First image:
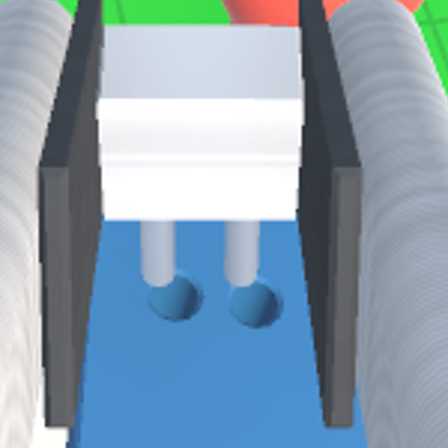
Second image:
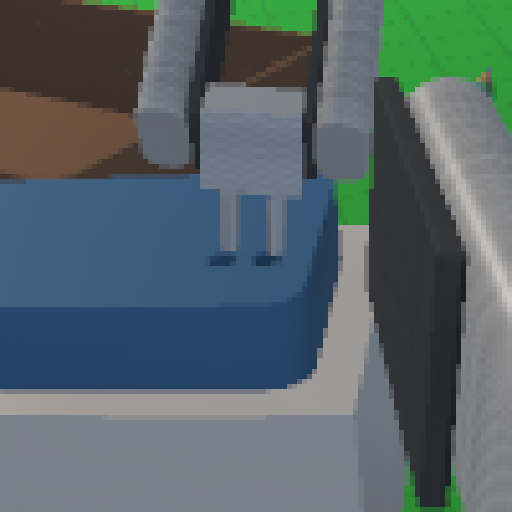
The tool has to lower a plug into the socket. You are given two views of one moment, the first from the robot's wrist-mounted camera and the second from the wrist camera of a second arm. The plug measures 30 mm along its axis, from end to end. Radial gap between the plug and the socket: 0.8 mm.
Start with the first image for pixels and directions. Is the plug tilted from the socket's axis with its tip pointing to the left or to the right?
Right

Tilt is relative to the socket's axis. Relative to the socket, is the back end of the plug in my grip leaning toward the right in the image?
No

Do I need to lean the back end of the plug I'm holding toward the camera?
Yes.

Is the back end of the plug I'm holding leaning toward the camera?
No.
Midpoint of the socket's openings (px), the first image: (215, 297)
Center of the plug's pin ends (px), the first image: (199, 273)
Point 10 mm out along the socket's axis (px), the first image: (231, 251)
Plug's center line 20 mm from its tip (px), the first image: (200, 139)
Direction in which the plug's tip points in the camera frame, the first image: [-0.01, 0.72, 0.69]
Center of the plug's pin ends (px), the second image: (252, 247)
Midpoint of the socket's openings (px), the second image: (244, 259)
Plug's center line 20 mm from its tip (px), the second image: (254, 151)
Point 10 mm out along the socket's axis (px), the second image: (238, 207)
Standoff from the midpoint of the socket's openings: 2.7 mm
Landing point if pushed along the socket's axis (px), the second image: (254, 261)
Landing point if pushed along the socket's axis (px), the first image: (195, 285)

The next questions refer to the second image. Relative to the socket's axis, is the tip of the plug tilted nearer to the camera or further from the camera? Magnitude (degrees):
10° further

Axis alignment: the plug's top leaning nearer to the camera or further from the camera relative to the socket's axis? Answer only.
Nearer

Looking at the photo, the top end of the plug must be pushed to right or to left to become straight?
left

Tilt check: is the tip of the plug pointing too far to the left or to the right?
left
